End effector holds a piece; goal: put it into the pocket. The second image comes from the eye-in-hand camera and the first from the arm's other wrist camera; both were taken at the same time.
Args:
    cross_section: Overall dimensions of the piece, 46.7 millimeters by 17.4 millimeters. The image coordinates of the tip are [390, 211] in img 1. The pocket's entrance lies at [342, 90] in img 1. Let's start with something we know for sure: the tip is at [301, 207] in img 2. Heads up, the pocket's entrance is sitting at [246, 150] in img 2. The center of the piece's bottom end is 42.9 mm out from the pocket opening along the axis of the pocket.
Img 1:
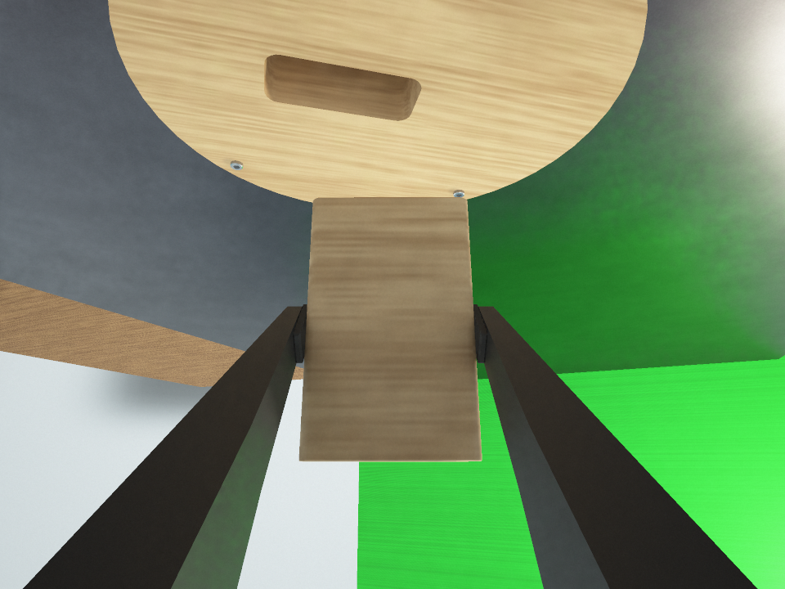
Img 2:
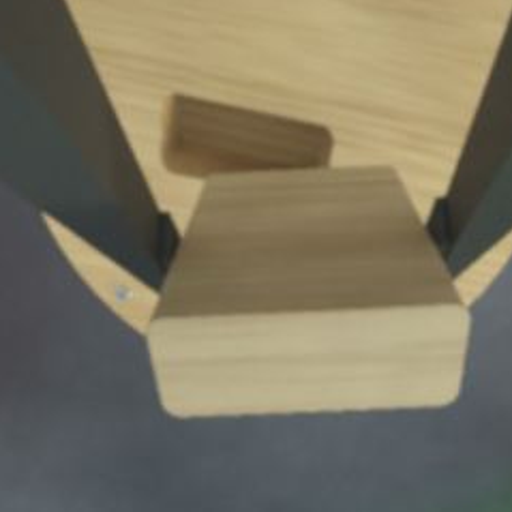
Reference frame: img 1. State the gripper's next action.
Twist the piece 14° clockwise, as seen from its back end. Shift the piece 16.1 mm left and 3.0 mm to the near side. Then guide it straight in.
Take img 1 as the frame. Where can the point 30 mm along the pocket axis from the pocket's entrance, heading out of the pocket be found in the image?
[339, 168]
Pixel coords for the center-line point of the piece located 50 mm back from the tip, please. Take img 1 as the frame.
[390, 369]
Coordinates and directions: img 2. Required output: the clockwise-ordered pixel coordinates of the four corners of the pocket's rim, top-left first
[161, 89], [337, 128], [321, 203], [159, 171]
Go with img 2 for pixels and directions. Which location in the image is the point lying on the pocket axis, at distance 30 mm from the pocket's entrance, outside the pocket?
[239, 178]
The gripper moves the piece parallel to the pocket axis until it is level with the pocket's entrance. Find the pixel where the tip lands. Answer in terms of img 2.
[299, 161]
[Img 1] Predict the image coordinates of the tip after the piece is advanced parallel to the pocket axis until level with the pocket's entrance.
[390, 98]
